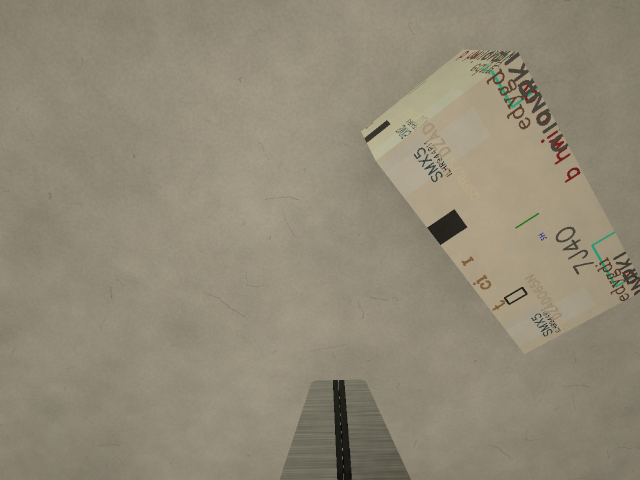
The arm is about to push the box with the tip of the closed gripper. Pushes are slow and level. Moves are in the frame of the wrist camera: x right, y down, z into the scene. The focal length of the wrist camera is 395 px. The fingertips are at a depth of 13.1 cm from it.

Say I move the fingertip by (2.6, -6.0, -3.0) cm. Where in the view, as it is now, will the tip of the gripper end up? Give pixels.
(446, 190)

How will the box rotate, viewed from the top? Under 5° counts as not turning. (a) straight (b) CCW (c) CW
c

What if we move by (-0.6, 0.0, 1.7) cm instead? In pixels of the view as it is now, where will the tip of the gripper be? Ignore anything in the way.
(320, 366)

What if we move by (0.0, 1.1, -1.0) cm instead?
(339, 432)
